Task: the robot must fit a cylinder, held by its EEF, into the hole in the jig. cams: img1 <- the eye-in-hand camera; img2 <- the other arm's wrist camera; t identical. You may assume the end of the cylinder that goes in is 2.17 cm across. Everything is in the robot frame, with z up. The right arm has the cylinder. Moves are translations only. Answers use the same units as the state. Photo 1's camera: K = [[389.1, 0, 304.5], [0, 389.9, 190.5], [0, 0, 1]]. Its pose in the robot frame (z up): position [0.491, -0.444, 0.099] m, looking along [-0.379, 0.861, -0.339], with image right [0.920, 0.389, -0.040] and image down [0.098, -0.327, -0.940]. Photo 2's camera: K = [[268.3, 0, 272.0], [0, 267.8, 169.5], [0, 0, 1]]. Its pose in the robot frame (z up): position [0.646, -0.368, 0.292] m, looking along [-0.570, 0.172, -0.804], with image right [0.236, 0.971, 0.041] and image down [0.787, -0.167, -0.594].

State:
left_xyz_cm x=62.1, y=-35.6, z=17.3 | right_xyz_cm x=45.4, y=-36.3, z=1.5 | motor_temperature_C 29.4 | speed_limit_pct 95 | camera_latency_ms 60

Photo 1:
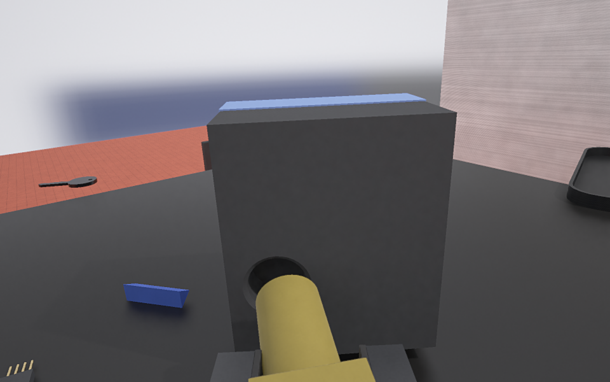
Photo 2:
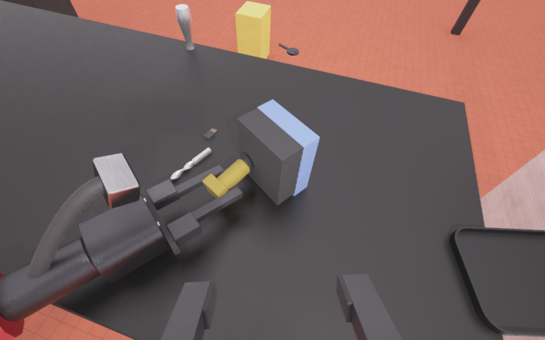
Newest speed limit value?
95%
